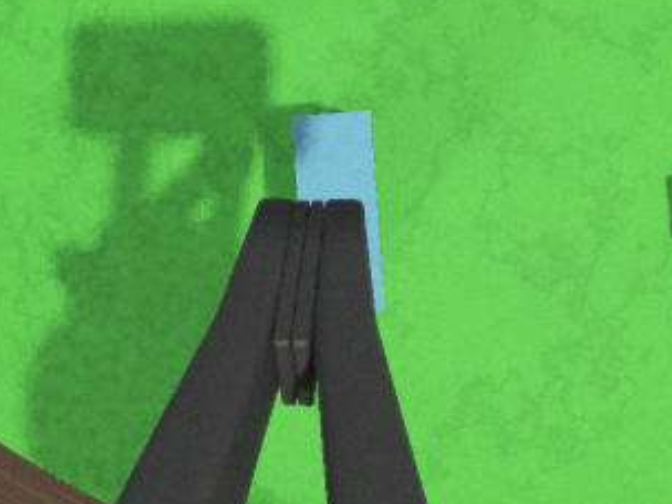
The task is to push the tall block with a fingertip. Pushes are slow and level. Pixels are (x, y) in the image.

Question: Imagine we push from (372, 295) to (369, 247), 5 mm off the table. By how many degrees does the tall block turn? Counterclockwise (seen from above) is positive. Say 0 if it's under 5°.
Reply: 0
